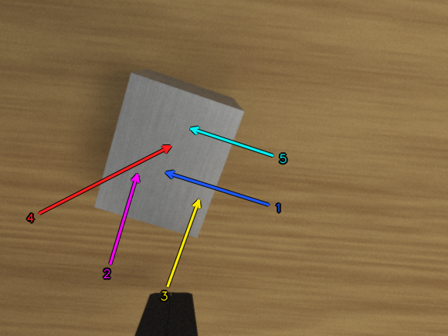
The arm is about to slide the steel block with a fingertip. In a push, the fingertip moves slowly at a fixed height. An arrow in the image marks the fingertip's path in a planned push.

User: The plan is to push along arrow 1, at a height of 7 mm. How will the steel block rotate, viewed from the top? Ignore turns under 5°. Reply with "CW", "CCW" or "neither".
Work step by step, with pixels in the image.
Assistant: The push goes from [268, 204] to [166, 172].
In the image, it goes mostly left.
The center of mass is at [170, 147]. Projected to the push's height, it's at [172, 141].
The push's line passes below the center of mass.
Pushing left, below the center of mass, turns it clockwise.
Answer: CW
